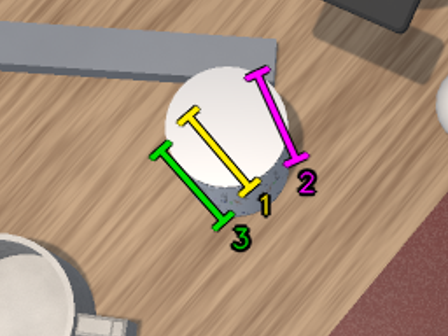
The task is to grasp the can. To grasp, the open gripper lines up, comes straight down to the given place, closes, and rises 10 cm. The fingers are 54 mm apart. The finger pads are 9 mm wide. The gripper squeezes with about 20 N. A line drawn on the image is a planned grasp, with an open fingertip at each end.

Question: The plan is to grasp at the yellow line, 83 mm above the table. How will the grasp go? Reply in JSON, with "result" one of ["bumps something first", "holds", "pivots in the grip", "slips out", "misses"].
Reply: {"result": "bumps something first"}
